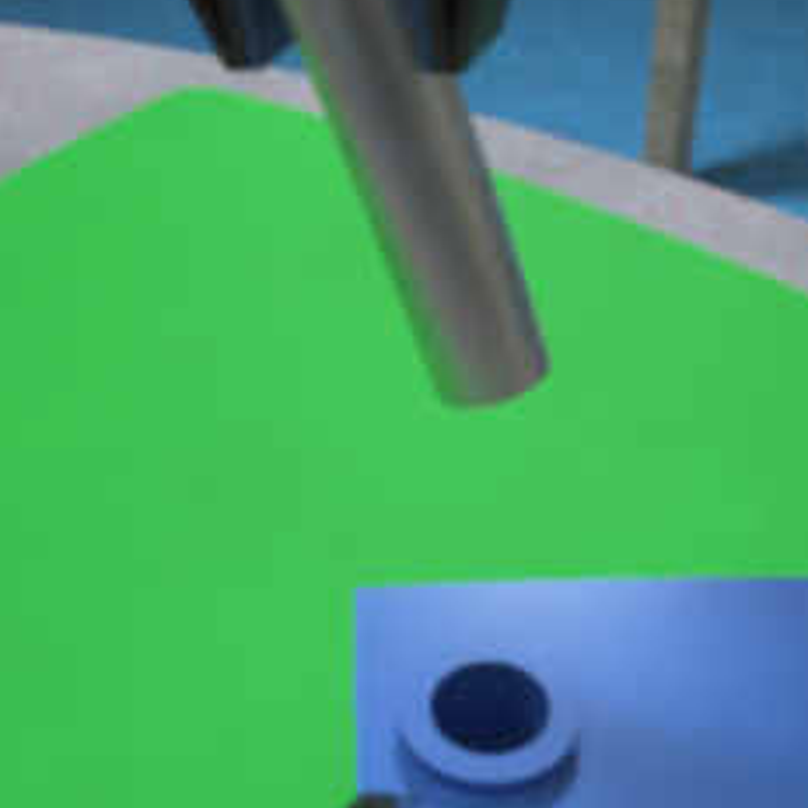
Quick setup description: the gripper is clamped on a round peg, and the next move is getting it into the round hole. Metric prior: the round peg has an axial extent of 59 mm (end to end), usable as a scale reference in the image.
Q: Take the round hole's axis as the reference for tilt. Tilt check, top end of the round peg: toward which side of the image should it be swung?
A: Right
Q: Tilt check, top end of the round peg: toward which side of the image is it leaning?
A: Left
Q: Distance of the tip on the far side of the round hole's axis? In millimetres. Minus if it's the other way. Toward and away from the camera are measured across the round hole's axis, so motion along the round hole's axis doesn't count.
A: 5.2
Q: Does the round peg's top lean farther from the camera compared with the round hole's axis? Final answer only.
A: yes
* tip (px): [493, 376]
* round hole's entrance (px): [490, 706]
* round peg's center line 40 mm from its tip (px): [378, 61]
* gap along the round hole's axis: 56.0 mm
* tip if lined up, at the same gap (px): [501, 403]
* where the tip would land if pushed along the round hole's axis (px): [484, 679]
